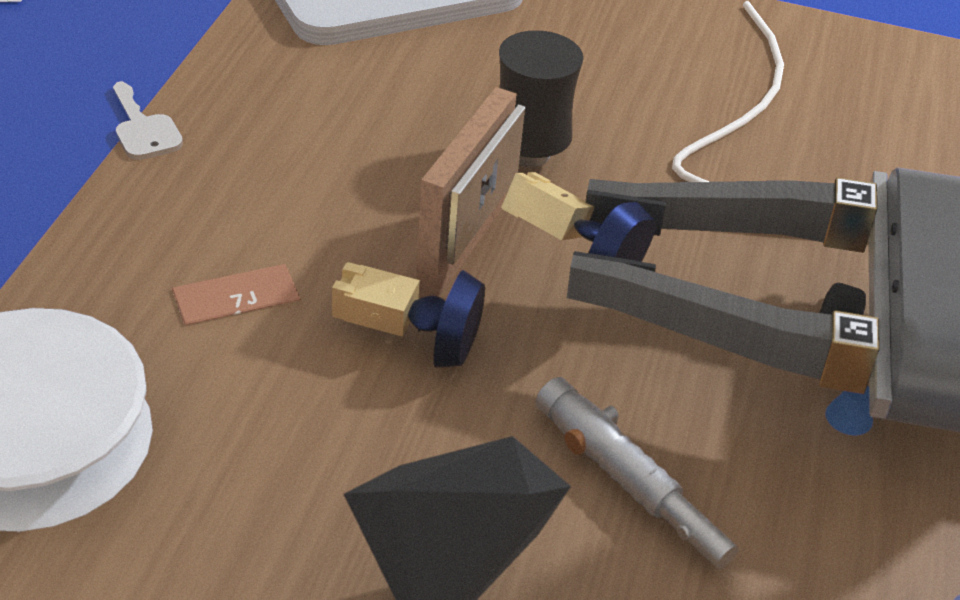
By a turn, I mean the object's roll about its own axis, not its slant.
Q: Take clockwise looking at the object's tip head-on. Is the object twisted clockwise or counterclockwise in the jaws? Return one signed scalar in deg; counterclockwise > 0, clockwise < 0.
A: 29
